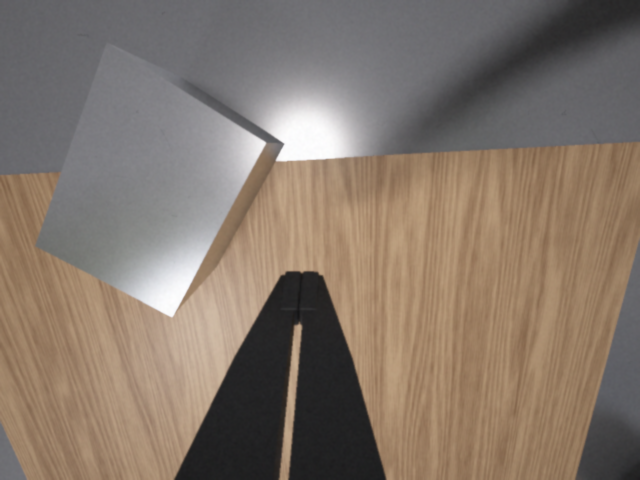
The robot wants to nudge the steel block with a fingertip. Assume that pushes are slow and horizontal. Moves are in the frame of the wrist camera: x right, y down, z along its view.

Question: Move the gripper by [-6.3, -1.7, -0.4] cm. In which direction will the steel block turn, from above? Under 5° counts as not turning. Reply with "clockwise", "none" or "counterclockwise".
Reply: clockwise
